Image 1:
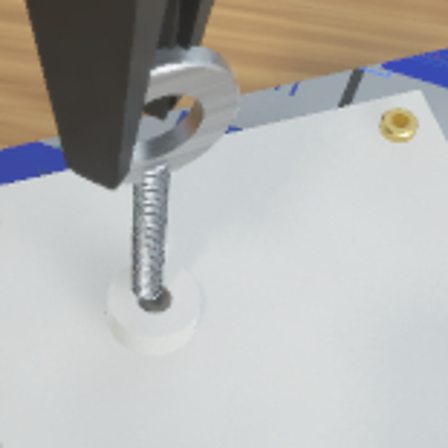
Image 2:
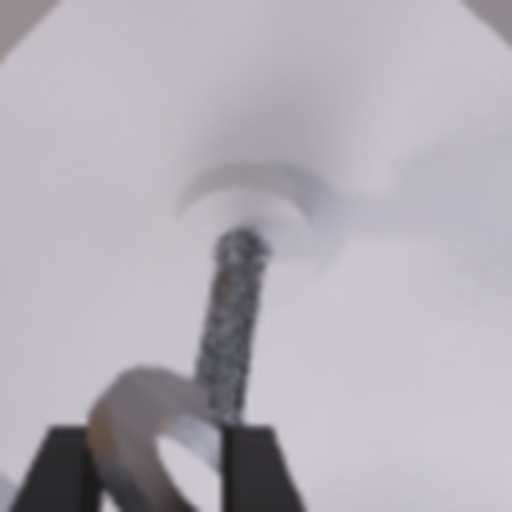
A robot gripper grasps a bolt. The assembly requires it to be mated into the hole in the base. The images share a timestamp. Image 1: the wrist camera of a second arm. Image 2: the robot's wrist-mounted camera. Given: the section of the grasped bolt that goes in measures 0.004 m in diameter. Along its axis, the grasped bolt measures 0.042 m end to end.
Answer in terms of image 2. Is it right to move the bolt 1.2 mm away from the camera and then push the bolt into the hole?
Not yet. Swing the bolt's tail end 5.2° right, pivoting on its leading end. Then make that move, and push it straight in.
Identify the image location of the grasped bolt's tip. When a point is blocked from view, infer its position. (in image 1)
(146, 287)
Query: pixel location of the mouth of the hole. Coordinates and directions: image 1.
(154, 297)
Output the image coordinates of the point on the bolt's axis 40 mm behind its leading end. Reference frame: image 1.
(156, 72)
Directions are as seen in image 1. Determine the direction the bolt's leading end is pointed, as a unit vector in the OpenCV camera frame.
[0.07, 0.36, 0.93]
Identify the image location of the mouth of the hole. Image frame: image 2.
(242, 253)
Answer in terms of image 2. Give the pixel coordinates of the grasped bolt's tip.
(243, 248)
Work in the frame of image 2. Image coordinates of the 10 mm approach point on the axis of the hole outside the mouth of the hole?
(244, 317)
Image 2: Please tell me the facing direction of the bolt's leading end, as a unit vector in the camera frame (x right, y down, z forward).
[0.09, -0.47, 0.88]
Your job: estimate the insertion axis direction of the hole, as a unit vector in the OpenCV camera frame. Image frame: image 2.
[-0.01, -0.48, 0.88]
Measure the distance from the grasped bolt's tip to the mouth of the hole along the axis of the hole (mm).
1.4 mm
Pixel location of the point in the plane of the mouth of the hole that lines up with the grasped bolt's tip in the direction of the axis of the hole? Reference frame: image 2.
(242, 239)
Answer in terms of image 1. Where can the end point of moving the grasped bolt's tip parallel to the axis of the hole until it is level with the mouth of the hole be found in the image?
(146, 293)
